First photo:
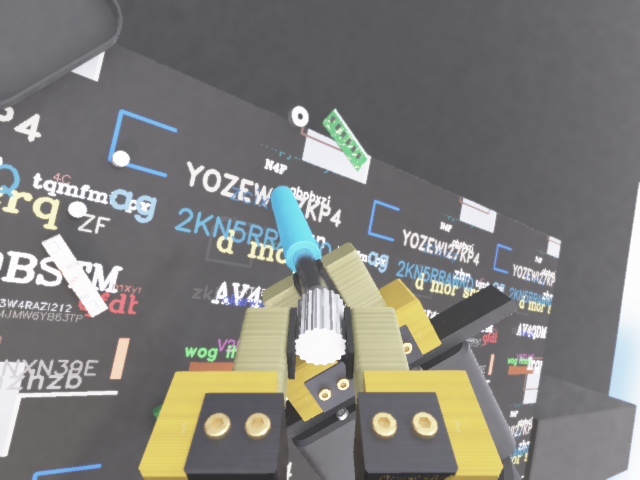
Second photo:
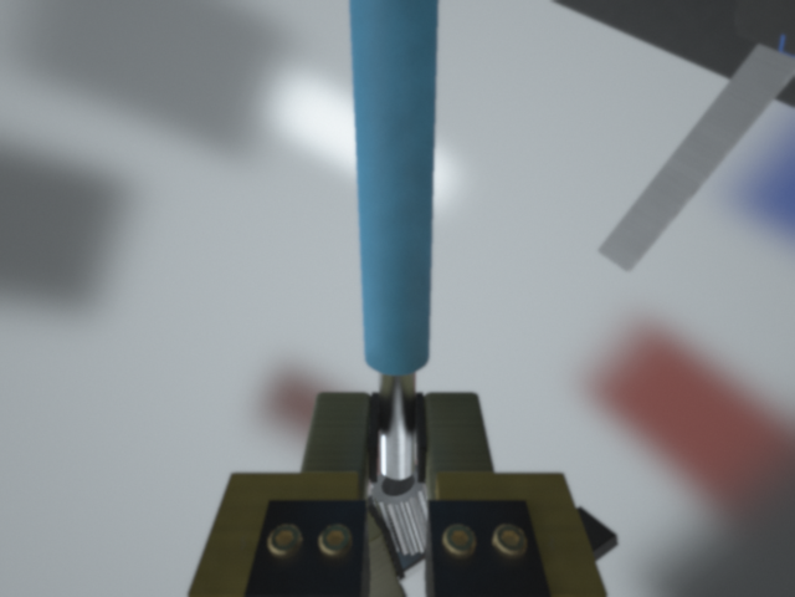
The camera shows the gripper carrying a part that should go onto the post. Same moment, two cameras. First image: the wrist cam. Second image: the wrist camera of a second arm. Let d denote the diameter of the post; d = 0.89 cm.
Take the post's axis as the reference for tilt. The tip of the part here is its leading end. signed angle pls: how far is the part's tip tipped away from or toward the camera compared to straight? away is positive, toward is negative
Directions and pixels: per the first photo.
-7°
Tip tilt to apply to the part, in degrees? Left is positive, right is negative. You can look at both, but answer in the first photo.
+13°
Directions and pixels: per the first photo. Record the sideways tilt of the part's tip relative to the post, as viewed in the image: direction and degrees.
Right, 13°
